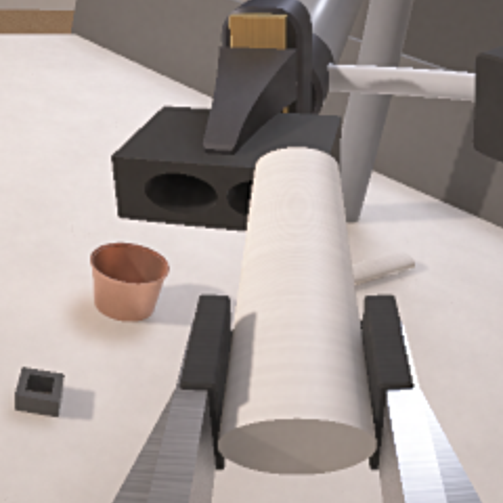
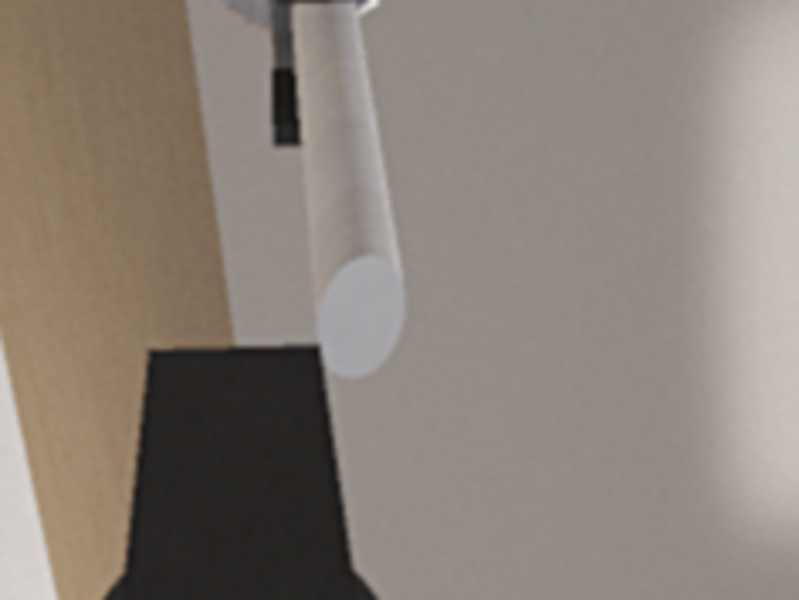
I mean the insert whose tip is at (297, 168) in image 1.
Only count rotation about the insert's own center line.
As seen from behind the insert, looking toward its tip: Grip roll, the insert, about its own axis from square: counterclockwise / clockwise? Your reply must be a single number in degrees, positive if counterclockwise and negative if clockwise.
0

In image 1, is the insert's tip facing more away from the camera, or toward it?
away

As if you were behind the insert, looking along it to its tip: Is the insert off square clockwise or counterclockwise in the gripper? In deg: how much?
0°
